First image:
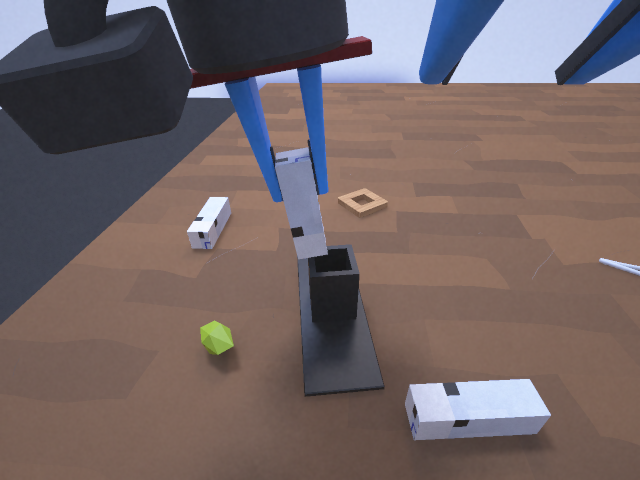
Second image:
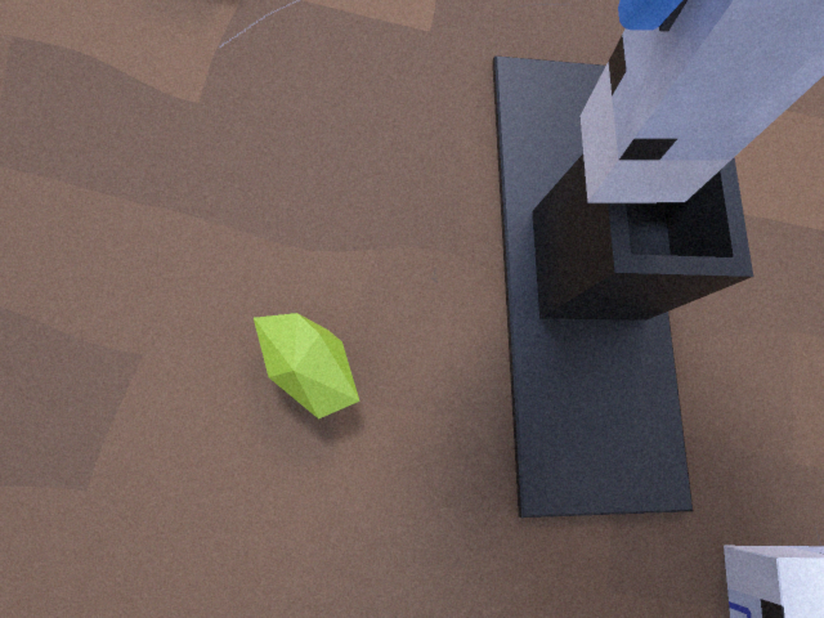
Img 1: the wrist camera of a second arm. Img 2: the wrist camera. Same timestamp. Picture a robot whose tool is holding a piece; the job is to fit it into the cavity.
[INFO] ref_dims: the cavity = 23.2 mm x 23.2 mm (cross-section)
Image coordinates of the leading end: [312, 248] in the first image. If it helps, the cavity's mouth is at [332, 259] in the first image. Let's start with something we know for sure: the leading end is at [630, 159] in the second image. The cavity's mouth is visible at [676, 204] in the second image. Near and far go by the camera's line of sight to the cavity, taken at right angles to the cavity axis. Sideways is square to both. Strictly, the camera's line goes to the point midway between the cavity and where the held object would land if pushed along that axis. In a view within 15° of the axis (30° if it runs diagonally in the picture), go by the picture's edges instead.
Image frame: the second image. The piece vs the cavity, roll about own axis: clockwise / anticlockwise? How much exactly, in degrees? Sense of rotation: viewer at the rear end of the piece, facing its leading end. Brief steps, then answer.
Across its leading end, its midline runs from [583, 159] to [678, 159]
Matched to the cavity, that would run from [583, 159] to [678, 158]
So it's rolled about 1° clockwise
Answer: Clockwise, 1 degree
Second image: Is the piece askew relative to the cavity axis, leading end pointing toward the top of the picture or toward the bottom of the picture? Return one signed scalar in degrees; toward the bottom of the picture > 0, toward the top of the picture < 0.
+5
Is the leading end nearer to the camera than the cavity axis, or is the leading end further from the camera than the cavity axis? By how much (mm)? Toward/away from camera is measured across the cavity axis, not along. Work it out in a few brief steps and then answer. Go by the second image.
The second image: leading end at [630, 159], cavity at [676, 204]
The first image: leading end at [312, 248], cavity at [332, 259]
Let g be the gap along the axis, d the offset away from the second image's camera, and s the offset downward in the second image
s ≈ -13.2 mm
In the second image it looks -1.5 mm out along the axis: 0.64 g + 0.77 d + 0.06 s = -1.5
In the first image it looks -13.3 mm across the axis (right is positive): 0.71 d + 0.71 s = -13.3
Solving: g = 5.5 mm, d = -5.5 mm
Answer: Nearer, 5.5 mm
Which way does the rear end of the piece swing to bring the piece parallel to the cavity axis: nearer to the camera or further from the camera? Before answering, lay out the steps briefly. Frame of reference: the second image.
Leading end at [630, 159]
30 mm back along its center line: [702, 64]
If it were straight, that would be at [728, 66]
The difference has a component of 15.6 px nearer to the camera
At about 5.11 px/mm, that's 15.6 / 5.11 = 3.1 mm
Its rear end leans asin(3.1 / 30) = 6° that way, so its leading end points further from the camera
Answer: Further
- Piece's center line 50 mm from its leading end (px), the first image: [297, 180]
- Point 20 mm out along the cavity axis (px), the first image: [332, 235]
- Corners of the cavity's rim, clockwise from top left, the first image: [313, 250], [346, 248], [352, 270], [316, 272]
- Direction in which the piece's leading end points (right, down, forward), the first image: [0.16, 0.80, 0.58]
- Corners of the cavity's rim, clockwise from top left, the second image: [620, 151], [718, 157], [733, 257], [631, 254]
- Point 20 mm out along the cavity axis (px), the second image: [740, 159]
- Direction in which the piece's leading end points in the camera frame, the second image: [-0.01, 0.24, 0.97]
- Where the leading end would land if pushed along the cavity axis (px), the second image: [618, 171]
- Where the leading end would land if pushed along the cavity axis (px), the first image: [312, 254]
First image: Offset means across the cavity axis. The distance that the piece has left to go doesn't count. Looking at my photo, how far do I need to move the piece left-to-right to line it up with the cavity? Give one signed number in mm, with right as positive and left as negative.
+13.1 mm
